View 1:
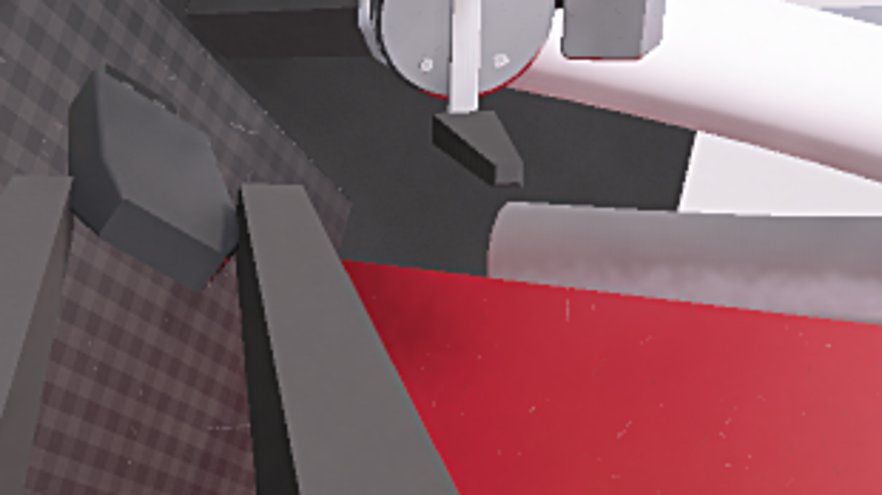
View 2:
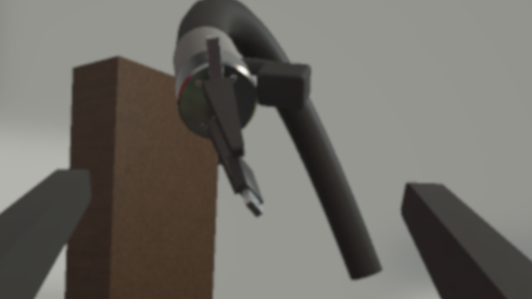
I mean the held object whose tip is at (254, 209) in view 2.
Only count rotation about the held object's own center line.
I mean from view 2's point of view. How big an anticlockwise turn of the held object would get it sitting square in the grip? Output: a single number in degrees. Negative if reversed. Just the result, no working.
-31
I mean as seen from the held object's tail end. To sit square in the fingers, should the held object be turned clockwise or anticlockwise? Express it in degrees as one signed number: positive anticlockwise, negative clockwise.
+31
